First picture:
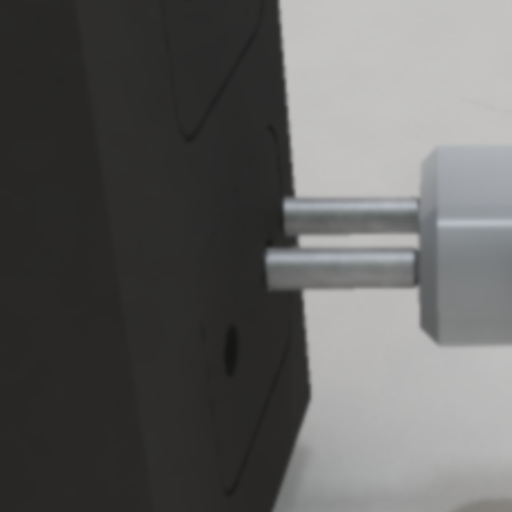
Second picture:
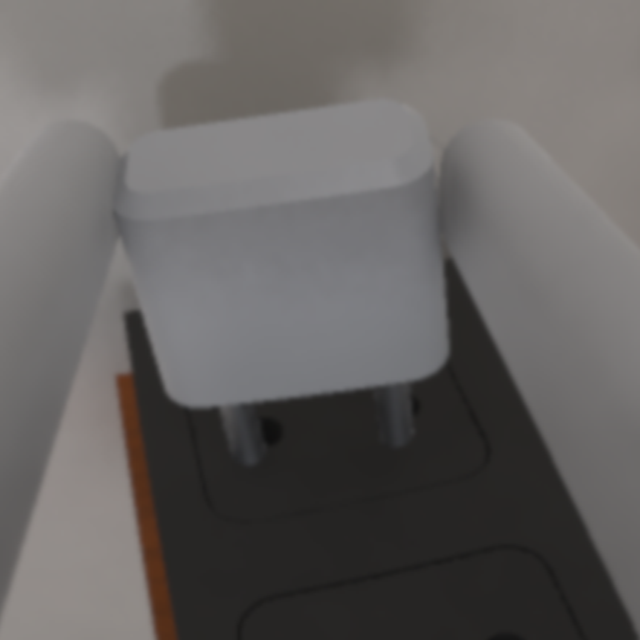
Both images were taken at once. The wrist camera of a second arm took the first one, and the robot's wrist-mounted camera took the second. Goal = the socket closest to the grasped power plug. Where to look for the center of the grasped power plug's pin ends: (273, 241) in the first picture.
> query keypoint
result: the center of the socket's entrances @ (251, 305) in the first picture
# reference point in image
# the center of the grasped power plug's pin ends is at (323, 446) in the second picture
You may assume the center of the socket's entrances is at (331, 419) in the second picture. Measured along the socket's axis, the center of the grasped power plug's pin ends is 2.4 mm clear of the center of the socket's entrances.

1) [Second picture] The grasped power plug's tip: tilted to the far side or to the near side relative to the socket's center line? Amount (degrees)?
far side, 1.1 degrees

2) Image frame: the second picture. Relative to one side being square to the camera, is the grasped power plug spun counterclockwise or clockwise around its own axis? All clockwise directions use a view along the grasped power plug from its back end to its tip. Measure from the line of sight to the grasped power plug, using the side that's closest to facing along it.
clockwise

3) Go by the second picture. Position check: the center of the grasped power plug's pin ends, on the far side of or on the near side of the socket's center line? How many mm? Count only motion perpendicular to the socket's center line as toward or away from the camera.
near side, 7 mm

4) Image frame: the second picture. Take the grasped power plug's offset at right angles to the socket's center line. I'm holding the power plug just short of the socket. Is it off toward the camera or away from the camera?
It's off toward the camera.

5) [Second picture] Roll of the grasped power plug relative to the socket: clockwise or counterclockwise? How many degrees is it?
clockwise, 10.8 degrees

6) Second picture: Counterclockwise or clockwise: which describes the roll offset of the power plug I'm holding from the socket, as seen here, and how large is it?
Clockwise, 10.8°.
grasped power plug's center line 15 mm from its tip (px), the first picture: (409, 240)
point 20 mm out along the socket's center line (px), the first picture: (430, 313)
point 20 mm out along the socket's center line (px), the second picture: (332, 309)
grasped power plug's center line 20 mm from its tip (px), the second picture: (302, 336)
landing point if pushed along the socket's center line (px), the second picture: (323, 458)
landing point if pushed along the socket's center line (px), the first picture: (251, 240)
